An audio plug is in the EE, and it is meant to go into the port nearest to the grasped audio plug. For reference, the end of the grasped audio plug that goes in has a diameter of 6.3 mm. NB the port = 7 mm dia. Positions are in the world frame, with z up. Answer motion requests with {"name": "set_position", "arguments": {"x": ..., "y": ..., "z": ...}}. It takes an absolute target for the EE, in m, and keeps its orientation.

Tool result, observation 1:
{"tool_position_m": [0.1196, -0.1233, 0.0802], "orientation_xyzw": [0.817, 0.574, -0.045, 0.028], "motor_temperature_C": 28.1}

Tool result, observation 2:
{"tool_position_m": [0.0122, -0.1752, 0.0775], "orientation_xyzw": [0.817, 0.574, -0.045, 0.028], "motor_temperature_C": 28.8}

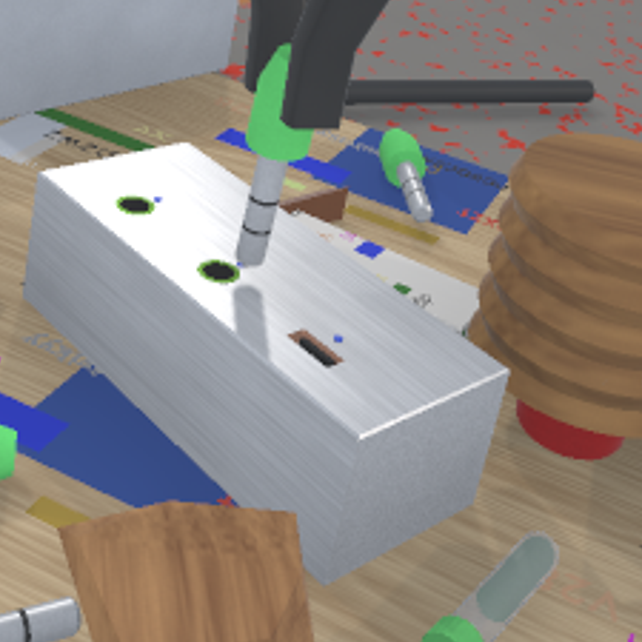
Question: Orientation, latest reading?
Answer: [0.817, 0.574, -0.045, 0.028]

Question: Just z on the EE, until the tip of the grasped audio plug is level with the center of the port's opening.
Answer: {"name": "set_position", "arguments": {"x": 0.0122, "y": -0.1752, "z": 0.0736}}

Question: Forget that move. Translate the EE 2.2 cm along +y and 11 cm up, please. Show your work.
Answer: Now at [0.0122, -0.1752, 0.0775]
Move by [0.0000, 0.0220, 0.1100]
x: 0.0122 + 0.0000 = 0.0122
y: -0.1752 + 0.0220 = -0.1532
z: 0.0775 + 0.1100 = 0.1875
Answer: {"name": "set_position", "arguments": {"x": 0.0122, "y": -0.1532, "z": 0.1875}}

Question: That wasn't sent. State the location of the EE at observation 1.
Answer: [0.1196, -0.1233, 0.0802]
